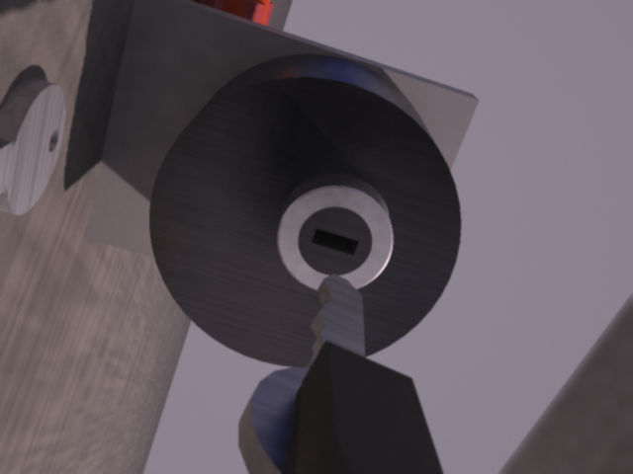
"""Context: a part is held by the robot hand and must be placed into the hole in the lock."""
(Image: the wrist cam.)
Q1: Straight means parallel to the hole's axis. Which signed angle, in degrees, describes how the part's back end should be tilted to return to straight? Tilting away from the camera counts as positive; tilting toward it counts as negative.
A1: -3°

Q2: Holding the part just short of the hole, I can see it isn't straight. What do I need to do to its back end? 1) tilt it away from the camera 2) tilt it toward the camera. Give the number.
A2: 2

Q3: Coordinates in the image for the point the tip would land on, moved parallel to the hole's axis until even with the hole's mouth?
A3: (335, 242)

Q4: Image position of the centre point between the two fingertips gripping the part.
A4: (330, 425)

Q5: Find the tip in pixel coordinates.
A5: (336, 282)

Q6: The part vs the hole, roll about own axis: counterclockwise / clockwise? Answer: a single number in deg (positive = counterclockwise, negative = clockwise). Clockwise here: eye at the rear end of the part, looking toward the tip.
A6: -8

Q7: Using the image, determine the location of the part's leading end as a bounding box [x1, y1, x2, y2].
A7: [326, 273, 346, 291]

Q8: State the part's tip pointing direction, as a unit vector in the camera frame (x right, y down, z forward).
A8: [0.04, -0.42, 0.91]
